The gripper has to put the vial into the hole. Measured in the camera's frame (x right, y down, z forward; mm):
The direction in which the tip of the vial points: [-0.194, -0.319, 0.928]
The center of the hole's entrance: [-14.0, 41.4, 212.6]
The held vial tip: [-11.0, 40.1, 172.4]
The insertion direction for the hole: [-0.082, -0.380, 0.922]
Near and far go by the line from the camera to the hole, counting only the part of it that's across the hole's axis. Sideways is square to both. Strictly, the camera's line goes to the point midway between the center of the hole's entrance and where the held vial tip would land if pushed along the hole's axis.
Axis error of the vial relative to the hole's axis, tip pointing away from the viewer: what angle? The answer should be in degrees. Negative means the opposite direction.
3
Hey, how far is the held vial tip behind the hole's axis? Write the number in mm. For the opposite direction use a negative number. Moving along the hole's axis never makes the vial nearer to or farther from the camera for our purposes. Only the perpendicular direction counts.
-16.5
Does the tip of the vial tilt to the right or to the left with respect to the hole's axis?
left
